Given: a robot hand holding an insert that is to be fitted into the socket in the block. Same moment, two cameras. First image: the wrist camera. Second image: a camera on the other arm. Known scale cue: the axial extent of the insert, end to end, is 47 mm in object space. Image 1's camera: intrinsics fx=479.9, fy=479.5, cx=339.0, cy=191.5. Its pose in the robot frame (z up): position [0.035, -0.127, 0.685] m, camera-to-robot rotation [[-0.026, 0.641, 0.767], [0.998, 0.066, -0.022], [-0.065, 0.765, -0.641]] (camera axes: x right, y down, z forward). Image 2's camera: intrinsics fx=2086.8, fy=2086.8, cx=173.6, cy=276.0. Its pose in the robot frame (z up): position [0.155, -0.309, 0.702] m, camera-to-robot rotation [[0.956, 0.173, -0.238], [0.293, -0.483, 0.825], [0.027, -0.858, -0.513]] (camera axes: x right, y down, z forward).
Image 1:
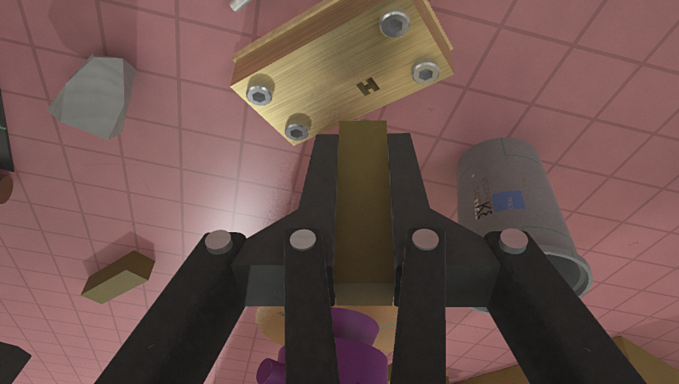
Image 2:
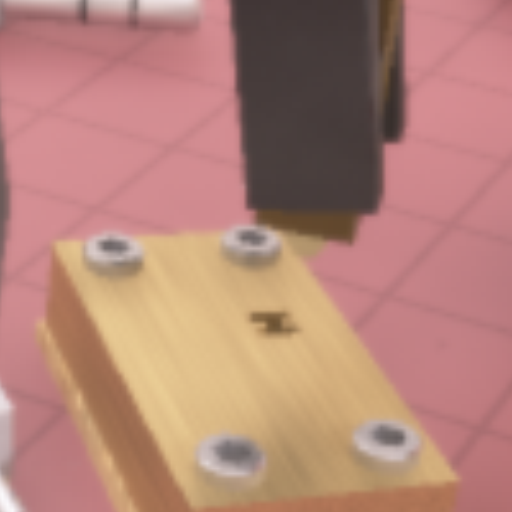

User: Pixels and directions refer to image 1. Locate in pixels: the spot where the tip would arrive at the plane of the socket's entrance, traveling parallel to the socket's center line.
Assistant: [362, 94]
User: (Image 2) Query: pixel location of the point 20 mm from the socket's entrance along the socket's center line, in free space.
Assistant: [297, 156]
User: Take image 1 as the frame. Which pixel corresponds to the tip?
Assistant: [362, 121]
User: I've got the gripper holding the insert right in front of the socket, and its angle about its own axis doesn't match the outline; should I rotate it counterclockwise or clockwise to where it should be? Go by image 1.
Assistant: Rotate it 31° counterclockwise.
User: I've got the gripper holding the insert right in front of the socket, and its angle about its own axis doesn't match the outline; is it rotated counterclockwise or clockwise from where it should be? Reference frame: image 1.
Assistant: It's rotated 31° clockwise from where it should be.
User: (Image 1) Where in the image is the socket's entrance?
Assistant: [368, 86]
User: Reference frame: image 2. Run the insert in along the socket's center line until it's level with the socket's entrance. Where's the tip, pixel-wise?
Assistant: [293, 334]
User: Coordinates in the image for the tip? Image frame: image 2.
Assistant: [305, 253]
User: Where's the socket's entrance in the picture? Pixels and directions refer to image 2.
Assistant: [273, 323]
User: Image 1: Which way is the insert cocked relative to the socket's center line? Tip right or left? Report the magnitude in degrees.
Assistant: 0°
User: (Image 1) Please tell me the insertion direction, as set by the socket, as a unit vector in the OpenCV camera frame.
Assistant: [0.02, -0.81, 0.59]
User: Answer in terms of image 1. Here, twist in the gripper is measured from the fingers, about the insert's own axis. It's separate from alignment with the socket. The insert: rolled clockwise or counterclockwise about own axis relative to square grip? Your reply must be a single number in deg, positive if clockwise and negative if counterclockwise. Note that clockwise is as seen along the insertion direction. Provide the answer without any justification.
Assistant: 0
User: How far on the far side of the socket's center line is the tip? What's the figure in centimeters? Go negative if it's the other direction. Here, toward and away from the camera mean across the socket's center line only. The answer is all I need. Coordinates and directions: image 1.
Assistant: 0.24
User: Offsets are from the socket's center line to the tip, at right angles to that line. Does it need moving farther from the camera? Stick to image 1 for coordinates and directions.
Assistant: No.
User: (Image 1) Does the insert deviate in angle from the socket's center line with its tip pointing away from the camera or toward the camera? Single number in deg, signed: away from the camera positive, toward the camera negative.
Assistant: 0
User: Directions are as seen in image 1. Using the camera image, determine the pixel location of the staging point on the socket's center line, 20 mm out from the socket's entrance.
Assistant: [369, 144]
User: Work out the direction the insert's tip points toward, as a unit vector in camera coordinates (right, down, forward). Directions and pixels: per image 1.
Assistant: [0.02, -0.81, 0.59]
